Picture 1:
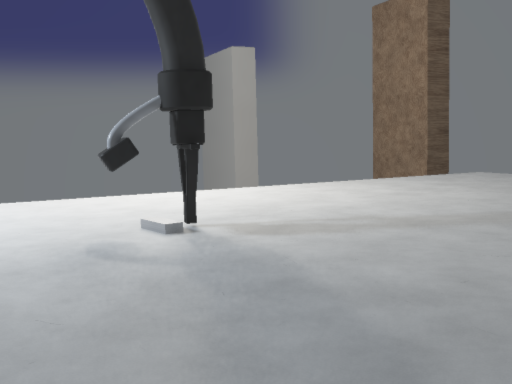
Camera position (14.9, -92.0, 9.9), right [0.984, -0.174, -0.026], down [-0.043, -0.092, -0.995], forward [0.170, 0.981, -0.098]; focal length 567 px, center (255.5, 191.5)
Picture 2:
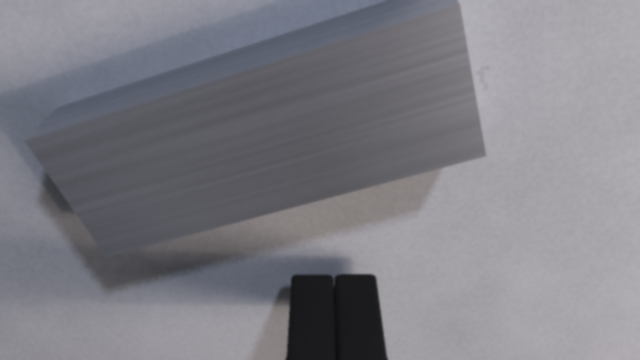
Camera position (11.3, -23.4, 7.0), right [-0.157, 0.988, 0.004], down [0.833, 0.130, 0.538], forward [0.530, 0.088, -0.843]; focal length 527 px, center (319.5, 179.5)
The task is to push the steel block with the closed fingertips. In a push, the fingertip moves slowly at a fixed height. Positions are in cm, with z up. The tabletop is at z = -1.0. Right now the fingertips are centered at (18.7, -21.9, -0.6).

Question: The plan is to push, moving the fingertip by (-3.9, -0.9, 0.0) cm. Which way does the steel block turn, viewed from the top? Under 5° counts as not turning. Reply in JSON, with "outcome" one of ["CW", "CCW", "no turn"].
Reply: {"outcome": "CCW"}
